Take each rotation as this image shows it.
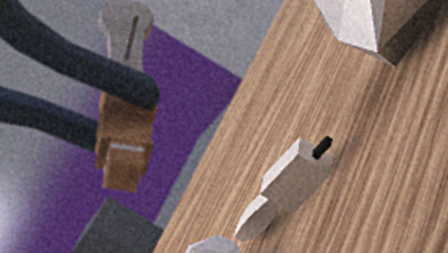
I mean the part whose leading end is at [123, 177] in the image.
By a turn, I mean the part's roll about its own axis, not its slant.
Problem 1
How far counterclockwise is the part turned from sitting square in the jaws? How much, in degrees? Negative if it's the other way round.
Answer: 15
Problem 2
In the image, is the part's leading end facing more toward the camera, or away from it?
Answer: Toward
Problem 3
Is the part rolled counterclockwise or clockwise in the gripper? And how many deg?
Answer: Counterclockwise, 15°
